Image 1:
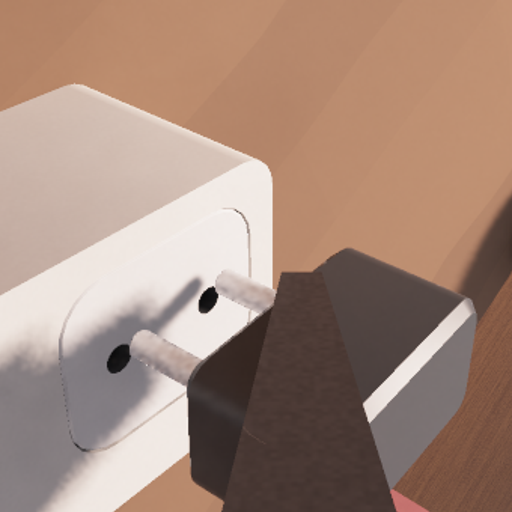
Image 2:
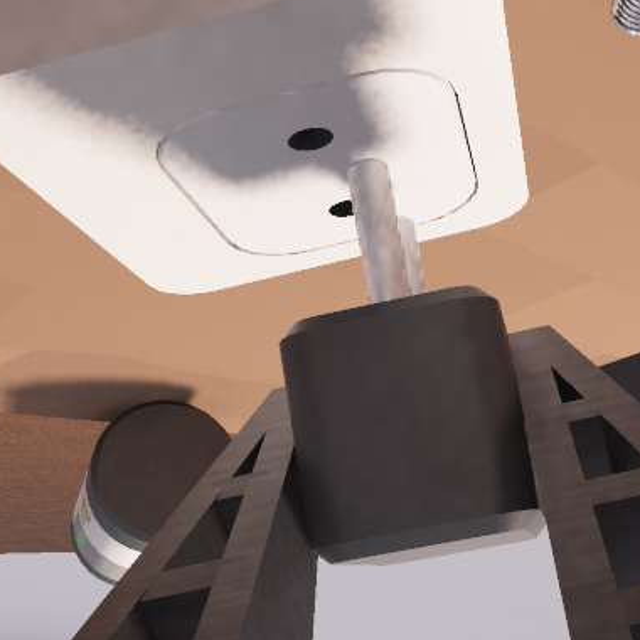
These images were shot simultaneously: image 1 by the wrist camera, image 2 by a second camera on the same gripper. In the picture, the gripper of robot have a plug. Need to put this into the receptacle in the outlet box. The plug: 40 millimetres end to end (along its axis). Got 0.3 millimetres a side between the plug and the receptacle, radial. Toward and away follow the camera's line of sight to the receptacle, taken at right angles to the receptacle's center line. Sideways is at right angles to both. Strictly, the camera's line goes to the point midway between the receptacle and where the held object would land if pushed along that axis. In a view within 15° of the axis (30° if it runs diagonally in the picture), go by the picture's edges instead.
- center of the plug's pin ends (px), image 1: x=181, y=309
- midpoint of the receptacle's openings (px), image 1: x=165, y=328
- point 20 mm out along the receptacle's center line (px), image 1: x=261, y=385
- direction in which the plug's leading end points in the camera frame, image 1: [-0.80, -0.32, 0.50]
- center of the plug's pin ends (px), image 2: x=381, y=195
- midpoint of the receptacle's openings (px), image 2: x=330, y=176
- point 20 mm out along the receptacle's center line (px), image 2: x=361, y=342
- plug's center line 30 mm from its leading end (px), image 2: x=429, y=458
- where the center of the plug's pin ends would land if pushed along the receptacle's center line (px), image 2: x=376, y=166
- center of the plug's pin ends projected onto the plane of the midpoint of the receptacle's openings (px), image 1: x=165, y=300
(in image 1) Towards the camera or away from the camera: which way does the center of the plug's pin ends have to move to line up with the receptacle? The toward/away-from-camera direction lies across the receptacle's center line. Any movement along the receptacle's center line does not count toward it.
away
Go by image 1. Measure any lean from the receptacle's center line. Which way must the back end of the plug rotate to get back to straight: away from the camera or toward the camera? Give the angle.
Toward the camera, 3°
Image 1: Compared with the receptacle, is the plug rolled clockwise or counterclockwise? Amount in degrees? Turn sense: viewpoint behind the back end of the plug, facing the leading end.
0°
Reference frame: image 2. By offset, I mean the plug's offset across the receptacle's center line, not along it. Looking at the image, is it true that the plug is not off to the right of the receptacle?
No
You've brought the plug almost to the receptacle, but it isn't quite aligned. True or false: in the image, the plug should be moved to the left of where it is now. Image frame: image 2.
True
